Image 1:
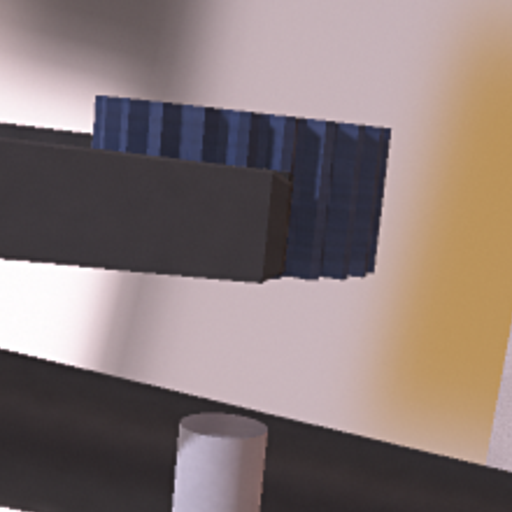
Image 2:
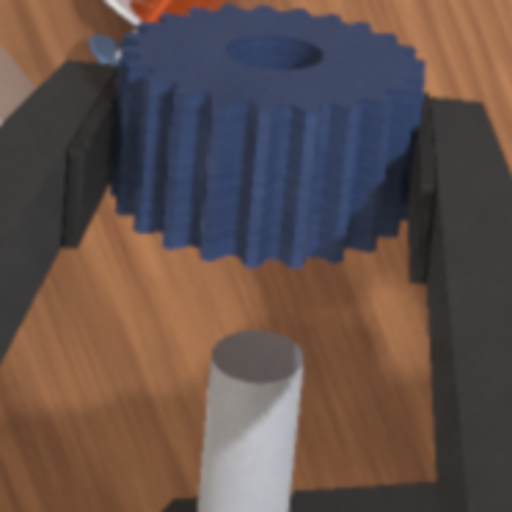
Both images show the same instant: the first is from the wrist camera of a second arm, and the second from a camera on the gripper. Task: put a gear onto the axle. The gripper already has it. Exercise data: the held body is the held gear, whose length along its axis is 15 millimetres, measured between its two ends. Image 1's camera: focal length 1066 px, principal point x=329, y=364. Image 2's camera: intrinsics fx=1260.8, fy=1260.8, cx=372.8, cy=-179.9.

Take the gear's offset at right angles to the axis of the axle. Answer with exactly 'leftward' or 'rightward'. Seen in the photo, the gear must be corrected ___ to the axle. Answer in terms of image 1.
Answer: rightward

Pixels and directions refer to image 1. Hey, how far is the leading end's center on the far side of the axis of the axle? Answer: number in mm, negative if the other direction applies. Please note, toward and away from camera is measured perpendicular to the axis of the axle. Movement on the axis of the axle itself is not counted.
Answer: 1.2

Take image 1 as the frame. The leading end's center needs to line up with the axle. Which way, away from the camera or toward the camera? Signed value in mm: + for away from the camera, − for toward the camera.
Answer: -1.2
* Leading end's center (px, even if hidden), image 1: x=232, y=255
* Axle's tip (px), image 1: x=223, y=425
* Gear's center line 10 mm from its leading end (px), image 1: x=240, y=162
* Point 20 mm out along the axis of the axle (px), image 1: x=240, y=247
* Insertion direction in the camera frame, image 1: [-0.11, 0.97, 0.22]
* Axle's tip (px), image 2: x=257, y=355
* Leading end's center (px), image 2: x=262, y=192
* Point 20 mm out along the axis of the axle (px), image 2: x=274, y=179
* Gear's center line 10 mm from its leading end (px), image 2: x=270, y=100
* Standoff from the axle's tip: 18.9 mm
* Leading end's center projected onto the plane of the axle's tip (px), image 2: x=246, y=359
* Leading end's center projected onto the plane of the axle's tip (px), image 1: x=217, y=422
